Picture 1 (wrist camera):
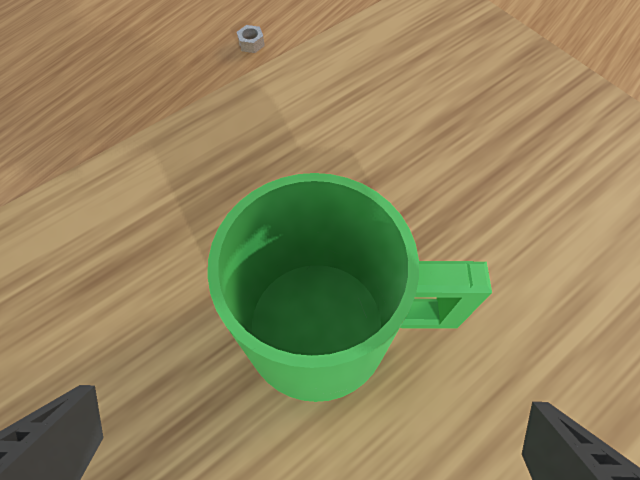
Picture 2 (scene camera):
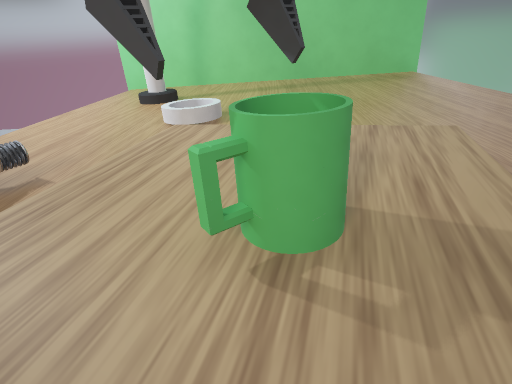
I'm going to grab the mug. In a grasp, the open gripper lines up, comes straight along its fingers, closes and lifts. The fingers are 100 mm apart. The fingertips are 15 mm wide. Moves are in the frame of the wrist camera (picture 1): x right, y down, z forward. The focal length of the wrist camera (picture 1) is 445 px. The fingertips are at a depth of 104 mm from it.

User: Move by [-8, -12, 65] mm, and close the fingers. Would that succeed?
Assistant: Yes

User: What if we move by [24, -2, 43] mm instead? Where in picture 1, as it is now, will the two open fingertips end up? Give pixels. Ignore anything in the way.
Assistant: [235, 356] and [539, 367]

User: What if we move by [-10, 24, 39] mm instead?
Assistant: [128, 440] and [437, 452]

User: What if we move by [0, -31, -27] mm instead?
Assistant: [23, 296] and [599, 315]
